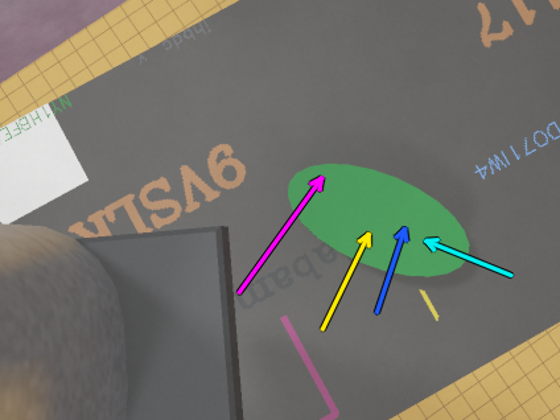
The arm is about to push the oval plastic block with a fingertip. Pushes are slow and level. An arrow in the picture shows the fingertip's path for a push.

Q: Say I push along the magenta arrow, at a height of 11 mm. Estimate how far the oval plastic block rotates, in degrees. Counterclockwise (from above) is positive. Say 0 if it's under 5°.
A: -32
